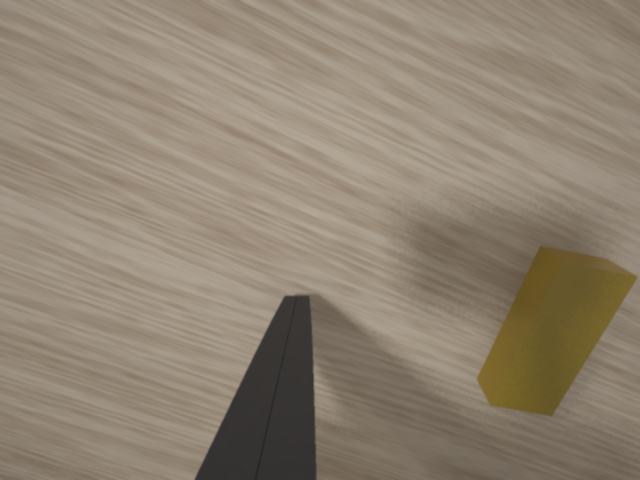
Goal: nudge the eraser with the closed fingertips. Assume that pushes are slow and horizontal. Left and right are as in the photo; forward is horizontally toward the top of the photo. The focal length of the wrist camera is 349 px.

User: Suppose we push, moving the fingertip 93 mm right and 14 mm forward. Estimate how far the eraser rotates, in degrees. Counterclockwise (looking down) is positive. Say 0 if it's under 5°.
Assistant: -44
